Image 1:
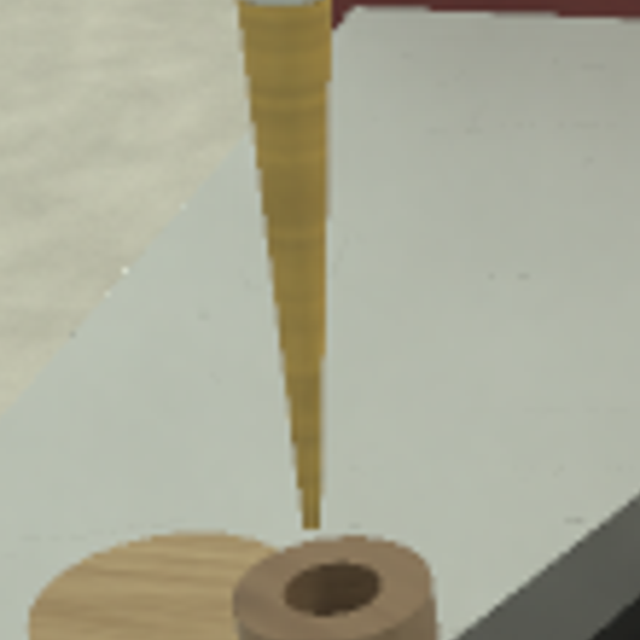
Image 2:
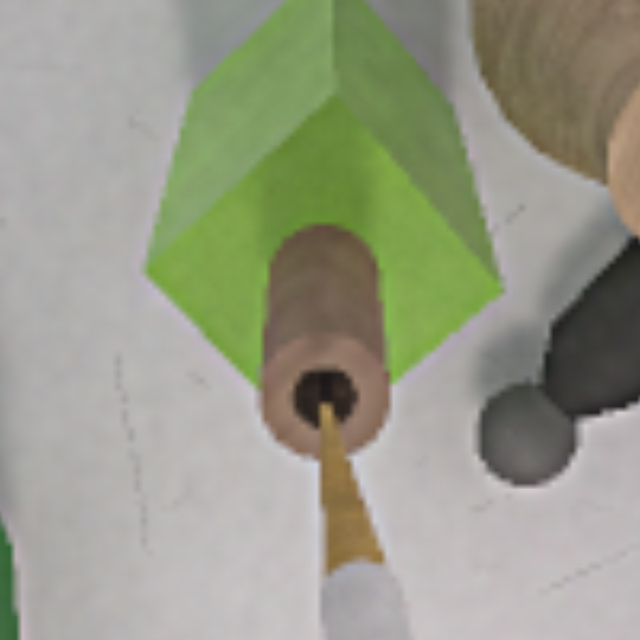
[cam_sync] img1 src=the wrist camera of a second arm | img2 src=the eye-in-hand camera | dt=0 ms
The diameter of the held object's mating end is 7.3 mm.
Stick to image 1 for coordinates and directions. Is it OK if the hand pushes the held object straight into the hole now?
Not yet. Tilt the held object's tail end 4 deg to the left and 4 deg toward the viewer, pivoting on its tip. Move the held object 1.0 mm to the right. Then guide it straight in.
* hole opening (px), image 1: x=332, y=588
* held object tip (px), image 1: x=311, y=526
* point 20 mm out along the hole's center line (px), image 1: x=304, y=377
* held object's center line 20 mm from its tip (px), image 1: x=300, y=301
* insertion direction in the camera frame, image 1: [0.05, 0.88, 0.48]
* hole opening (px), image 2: x=324, y=398
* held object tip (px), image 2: x=324, y=408
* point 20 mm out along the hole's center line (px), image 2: x=325, y=458
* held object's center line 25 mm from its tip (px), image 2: x=342, y=501
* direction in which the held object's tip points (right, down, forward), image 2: [-0.08, -0.57, 0.82]
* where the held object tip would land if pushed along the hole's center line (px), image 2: x=324, y=390
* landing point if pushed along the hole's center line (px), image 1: x=320, y=590

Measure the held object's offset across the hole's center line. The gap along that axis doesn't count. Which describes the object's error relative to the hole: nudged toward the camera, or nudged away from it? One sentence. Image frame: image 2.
It's nudged toward the camera.

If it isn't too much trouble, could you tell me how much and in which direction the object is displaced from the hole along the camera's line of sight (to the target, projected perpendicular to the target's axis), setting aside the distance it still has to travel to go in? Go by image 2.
1.0 mm toward the camera
